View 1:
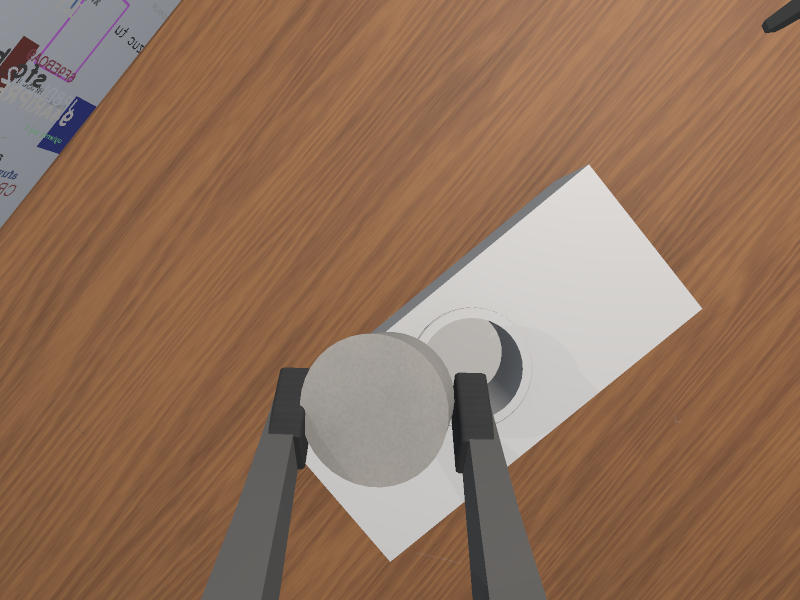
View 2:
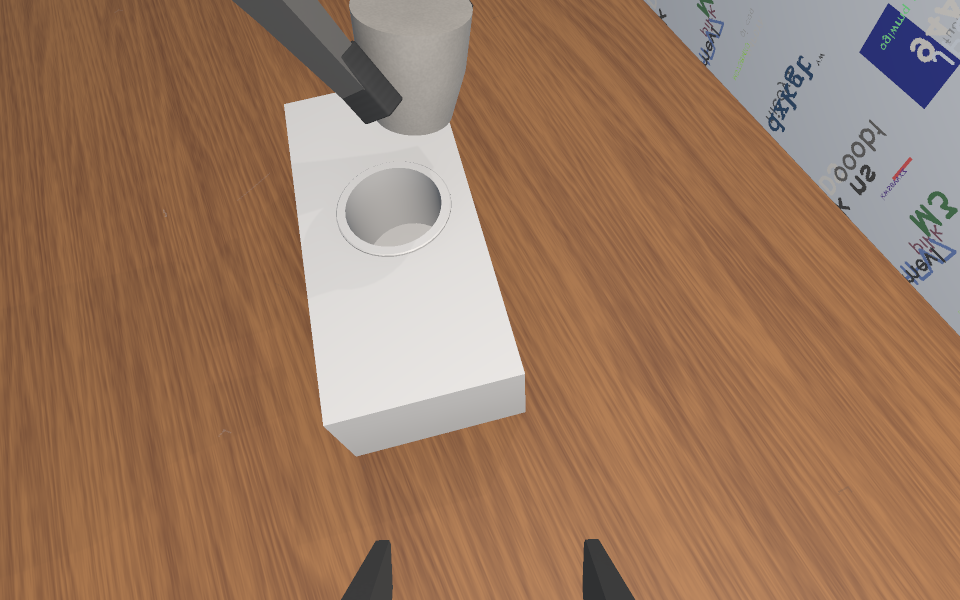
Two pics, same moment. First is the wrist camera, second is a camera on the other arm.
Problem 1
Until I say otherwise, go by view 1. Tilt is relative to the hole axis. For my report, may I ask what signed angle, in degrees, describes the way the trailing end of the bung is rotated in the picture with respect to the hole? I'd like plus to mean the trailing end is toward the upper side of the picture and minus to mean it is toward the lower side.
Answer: +2°
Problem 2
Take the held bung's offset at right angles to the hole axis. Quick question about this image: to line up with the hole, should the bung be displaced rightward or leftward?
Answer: It should be displaced rightward.
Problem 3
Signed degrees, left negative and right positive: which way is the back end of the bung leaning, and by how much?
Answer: -14°
